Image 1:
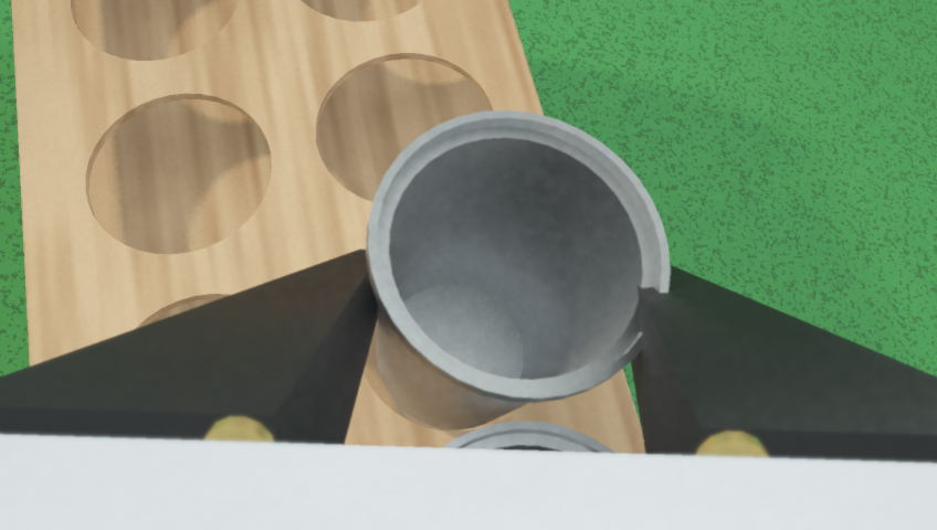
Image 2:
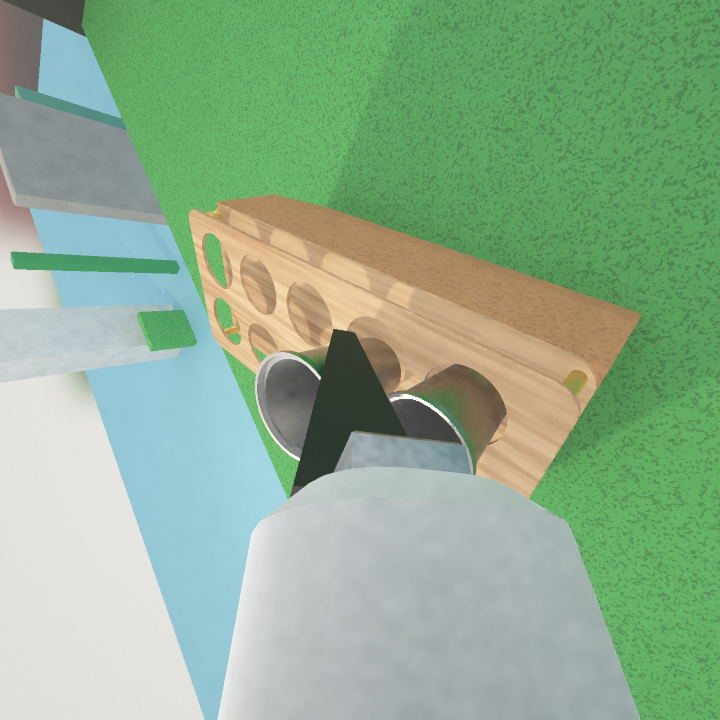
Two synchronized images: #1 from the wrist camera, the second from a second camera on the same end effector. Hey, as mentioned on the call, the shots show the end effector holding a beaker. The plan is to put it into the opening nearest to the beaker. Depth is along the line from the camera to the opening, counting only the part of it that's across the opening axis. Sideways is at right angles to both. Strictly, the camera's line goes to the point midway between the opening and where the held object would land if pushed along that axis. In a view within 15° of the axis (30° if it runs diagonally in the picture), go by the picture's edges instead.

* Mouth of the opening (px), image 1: [455, 333]
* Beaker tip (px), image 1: [453, 353]
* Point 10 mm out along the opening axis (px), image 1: [455, 310]
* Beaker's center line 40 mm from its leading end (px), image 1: [520, 249]
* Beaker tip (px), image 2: [374, 367]
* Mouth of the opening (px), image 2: [373, 354]
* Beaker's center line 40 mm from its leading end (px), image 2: [296, 408]
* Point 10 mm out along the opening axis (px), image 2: [355, 364]
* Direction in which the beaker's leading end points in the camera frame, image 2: [0.59, -0.28, 0.76]
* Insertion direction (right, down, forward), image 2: [0.68, -0.40, 0.62]
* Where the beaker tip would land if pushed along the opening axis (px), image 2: [382, 362]
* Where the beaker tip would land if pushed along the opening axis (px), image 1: [453, 363]
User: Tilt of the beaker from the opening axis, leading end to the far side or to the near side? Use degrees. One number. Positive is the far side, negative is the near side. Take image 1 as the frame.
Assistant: 2
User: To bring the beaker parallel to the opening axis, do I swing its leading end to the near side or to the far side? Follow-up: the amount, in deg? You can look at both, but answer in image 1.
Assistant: Near side, 2°
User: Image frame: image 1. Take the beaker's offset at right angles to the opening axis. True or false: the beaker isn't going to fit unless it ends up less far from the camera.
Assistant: False
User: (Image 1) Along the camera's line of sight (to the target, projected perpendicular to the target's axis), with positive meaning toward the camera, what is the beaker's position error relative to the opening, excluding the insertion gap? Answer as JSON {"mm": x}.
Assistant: {"mm": 4.7}
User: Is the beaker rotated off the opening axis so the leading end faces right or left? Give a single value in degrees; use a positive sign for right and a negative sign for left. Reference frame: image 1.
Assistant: -11
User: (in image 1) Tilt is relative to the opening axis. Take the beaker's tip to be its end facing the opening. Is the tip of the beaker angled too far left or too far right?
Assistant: Too far left
